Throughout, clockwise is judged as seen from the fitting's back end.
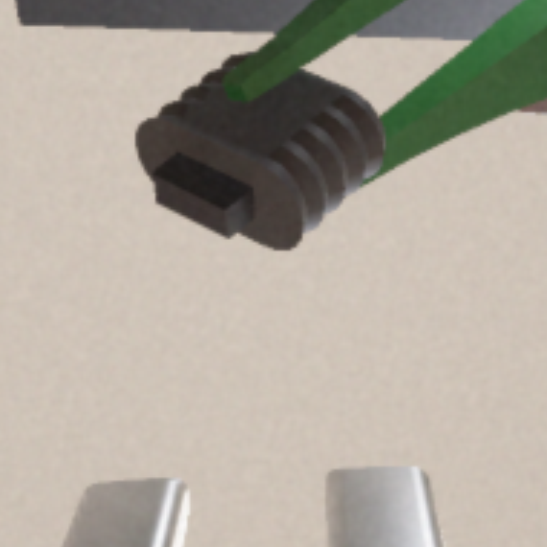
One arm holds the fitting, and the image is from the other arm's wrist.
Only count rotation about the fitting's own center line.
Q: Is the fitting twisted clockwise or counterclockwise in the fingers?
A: counterclockwise
